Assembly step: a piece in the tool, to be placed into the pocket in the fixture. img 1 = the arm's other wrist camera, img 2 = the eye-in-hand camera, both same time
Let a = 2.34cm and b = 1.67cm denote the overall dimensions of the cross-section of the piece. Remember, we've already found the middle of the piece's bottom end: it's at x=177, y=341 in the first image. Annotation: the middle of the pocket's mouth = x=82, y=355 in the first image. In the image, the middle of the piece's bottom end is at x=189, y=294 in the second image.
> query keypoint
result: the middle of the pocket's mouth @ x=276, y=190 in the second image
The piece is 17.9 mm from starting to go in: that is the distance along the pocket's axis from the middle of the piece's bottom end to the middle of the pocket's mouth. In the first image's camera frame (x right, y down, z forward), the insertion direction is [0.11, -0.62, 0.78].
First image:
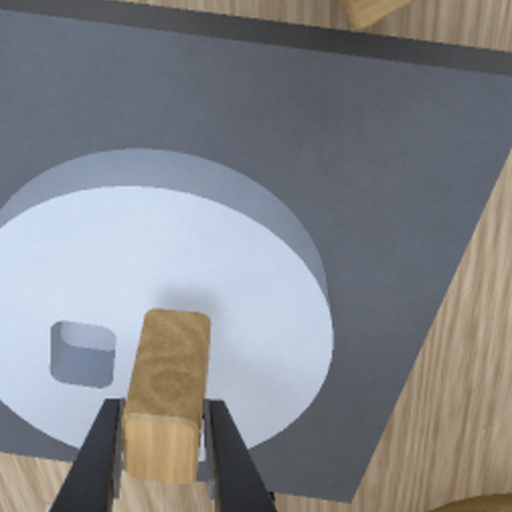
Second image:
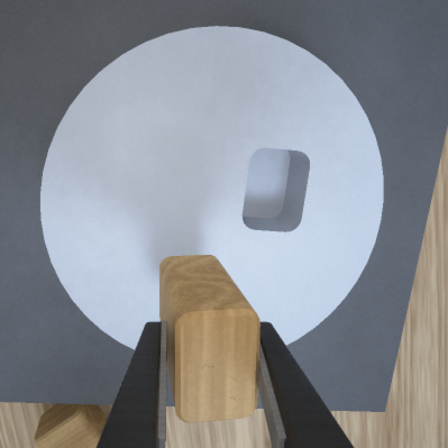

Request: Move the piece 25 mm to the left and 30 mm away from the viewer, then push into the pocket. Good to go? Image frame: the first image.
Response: No. Tilt the piece's back end 2° toward the viewer, pivoting on its leading end. Twist it 6° clockwise, as seen from its back end. Then make that move, and push it straight in.
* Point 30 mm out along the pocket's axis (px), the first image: x=62, y=433
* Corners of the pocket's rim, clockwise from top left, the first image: x=50, y=318, x=117, y=328, x=112, y=390, x=49, y=381
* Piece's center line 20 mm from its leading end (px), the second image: x=203, y=330
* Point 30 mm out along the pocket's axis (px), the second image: x=317, y=215
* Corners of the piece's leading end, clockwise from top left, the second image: x=162, y=258, x=215, y=256, x=214, y=329, x=163, y=332
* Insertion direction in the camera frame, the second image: [-0.09, -0.19, 0.98]
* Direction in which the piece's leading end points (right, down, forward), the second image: [-0.12, -0.15, 0.98]
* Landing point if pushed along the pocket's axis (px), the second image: x=182, y=269
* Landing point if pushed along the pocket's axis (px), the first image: x=182, y=297

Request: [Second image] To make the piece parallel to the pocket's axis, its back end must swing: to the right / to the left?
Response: Left

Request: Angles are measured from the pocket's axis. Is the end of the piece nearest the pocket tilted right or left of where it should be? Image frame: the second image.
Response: left

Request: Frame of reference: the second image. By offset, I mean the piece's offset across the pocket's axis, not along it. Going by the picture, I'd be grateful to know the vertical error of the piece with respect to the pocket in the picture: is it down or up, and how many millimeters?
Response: Down, 25 mm
